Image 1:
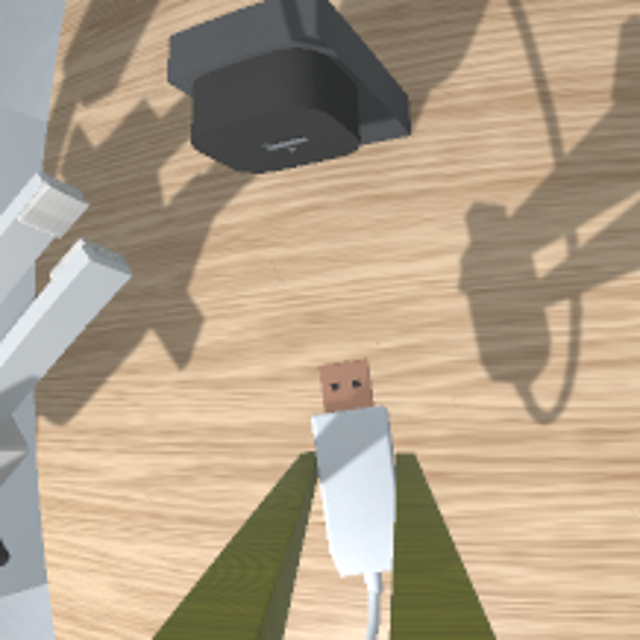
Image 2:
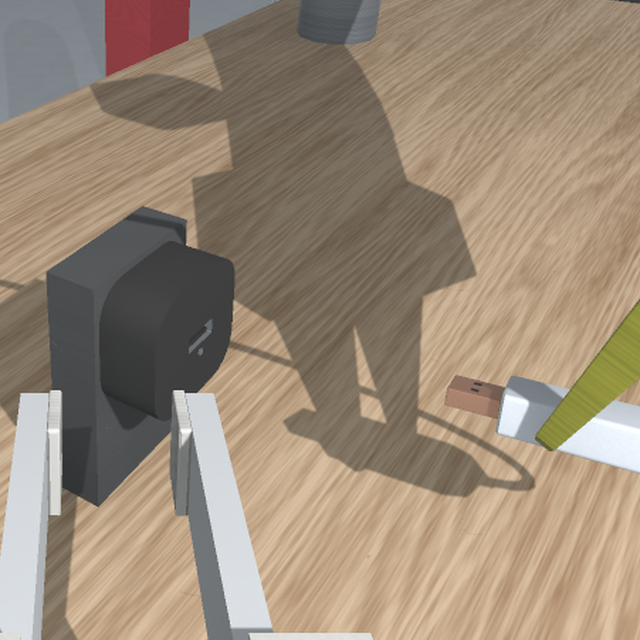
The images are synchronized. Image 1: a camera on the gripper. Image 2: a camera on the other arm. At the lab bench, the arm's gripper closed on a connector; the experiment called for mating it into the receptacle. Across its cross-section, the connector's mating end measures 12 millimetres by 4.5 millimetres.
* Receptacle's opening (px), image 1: [283, 142]
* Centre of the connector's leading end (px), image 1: [343, 363]
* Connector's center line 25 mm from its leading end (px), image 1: [357, 464]
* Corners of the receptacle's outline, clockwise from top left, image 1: [259, 144], [299, 134], [308, 140], [268, 150]
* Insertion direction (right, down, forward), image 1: [-0.07, -1.00, 0.03]
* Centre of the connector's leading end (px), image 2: [449, 389]
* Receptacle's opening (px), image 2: [200, 335]
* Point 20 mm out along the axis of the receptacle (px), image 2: [267, 362]
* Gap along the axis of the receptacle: 61 mm
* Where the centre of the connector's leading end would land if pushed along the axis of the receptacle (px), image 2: [227, 308]
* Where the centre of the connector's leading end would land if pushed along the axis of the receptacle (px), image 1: [331, 130]

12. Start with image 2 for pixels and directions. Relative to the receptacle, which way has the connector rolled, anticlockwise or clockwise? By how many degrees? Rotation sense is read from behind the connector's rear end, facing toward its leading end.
18.2° clockwise

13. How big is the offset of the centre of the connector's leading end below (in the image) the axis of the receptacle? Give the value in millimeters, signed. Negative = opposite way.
-10

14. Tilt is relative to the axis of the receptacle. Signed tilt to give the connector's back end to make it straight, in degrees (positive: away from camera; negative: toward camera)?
-2.3°

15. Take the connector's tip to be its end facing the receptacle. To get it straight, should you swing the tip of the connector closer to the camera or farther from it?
farther

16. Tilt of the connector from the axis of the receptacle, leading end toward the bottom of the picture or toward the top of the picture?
Down

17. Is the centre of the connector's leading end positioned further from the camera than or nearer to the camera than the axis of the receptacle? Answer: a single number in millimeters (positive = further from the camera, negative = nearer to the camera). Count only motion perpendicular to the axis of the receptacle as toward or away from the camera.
11

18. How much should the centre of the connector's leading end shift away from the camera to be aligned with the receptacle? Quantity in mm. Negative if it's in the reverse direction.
-11

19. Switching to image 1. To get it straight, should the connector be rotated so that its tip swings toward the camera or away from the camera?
Toward the camera

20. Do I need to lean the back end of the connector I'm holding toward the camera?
No.
